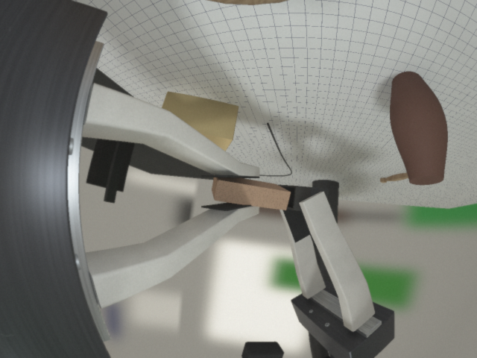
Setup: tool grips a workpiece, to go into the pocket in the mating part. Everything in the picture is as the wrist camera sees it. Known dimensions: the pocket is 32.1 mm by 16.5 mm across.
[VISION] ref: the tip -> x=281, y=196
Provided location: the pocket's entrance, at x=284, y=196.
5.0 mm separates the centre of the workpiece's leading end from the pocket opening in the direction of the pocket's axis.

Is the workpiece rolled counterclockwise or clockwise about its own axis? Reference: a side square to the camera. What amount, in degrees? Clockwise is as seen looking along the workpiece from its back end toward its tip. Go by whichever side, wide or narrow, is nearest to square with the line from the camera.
clockwise, 11 degrees
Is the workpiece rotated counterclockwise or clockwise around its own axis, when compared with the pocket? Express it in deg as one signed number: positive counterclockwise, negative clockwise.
-11
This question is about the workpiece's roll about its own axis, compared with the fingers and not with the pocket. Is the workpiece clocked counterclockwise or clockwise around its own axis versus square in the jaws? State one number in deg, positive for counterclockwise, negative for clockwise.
-11
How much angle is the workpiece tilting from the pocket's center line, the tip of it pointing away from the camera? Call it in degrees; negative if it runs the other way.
0
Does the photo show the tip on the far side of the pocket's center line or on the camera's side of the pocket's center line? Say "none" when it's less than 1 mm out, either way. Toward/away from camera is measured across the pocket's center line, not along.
camera's side
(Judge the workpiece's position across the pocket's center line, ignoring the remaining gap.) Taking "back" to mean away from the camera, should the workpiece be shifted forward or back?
back
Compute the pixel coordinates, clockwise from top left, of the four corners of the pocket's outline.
x=278, y=186, x=294, y=187, x=292, y=208, x=276, y=203
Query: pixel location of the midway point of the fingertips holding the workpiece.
x=247, y=190
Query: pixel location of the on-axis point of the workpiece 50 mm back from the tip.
x=223, y=187
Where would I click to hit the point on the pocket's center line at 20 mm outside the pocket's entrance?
x=263, y=195
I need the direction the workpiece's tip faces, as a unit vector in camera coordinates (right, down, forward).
[0.96, 0.16, 0.22]
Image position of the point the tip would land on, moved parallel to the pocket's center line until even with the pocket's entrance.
x=286, y=196
